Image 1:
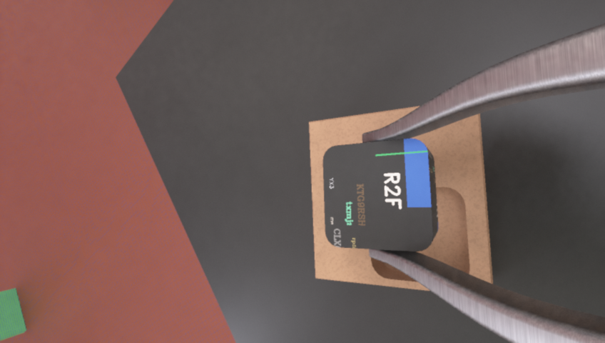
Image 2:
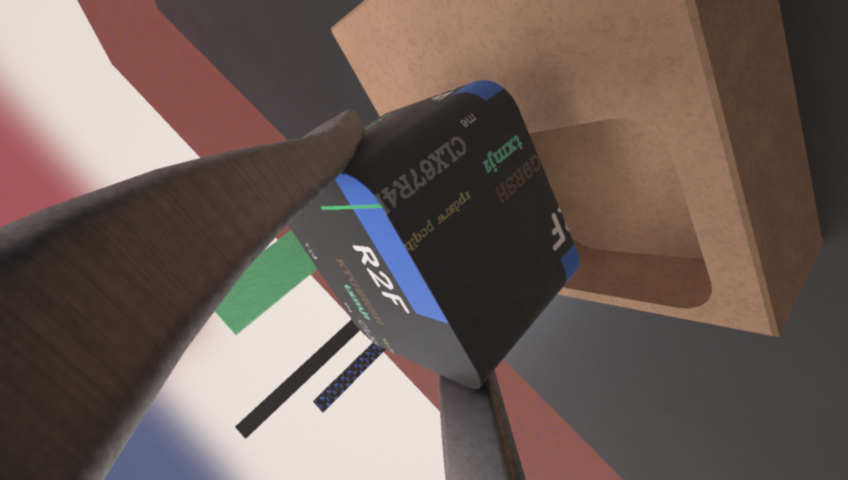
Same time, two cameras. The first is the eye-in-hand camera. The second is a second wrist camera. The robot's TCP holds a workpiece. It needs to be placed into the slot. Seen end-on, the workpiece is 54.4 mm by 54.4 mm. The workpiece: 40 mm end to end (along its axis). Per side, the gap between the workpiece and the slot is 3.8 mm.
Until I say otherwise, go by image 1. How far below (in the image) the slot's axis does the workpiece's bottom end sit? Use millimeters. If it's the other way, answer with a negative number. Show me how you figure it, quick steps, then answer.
Leading end at (388, 194), slot at (415, 234)
Gap along the axis ≈ 25.0 mm
Pushed straight in, it lands at (397, 192)
Its miss has a component of 41.1 px up in the image
Scale that way ≈ 1.48 px/mm
Offset = 41.1 / 1.48 = 27.8 mm
Answer: -27.8

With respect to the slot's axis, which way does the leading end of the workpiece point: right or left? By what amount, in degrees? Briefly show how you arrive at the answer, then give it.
Leading end at (388, 194)
30 mm back along its center line: (377, 194)
If it were straight, that would be at (376, 196)
The difference has a component of 1.3 px right
At about 1.86 px/mm, that's 1.3 / 1.86 = 0.7 mm
Its back end leans asin(0.7 / 30) = 1° that way, so its leading end points left
Answer: 1° left

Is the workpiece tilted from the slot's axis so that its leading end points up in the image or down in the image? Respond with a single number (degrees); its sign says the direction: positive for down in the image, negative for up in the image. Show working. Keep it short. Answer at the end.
Leading end at (388, 194)
30 mm back along its center line: (377, 194)
If it were straight, that would be at (376, 196)
The difference has a component of 1.9 px up in the image
At about 1.87 px/mm, that's 1.9 / 1.87 = 1.0 mm
Its back end leans asin(1.0 / 30) = 2° that way, so its leading end points down in the image
Answer: 2
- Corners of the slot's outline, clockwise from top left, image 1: (367, 189), (463, 186), (471, 287), (372, 277)
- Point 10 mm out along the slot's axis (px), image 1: (412, 236)
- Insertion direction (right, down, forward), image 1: [0.47, 0.04, 0.88]
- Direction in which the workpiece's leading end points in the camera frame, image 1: [0.45, 0.07, 0.89]
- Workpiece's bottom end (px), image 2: (469, 190)
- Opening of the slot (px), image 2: (583, 220)
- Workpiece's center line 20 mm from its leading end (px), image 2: (420, 232)
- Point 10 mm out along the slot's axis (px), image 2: (566, 240)
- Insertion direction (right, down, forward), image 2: [0.67, -0.60, 0.44]
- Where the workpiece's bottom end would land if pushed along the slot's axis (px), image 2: (521, 143)
